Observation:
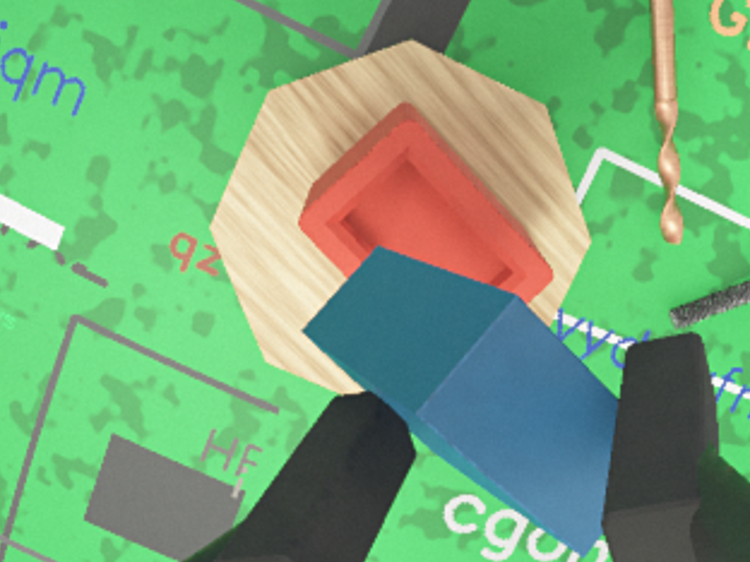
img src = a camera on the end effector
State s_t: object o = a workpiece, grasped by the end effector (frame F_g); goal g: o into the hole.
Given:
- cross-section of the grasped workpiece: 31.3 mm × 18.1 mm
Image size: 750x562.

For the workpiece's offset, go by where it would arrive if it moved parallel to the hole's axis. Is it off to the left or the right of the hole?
left
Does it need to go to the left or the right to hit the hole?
right
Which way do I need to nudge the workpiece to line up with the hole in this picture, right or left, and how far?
Right, 6.2 mm
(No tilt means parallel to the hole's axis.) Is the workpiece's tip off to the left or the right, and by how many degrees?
The left, 20°
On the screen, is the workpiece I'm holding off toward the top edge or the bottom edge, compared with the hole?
bottom
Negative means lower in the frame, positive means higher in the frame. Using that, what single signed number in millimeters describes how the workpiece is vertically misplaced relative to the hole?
-5.7 mm
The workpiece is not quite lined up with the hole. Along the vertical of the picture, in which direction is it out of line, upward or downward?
Downward
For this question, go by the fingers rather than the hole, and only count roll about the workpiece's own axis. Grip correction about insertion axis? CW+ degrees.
+27°
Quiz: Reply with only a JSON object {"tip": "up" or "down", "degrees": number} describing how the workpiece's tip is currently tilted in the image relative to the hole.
{"tip": "down", "degrees": 4}
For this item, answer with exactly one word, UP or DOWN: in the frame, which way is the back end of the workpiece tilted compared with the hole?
UP
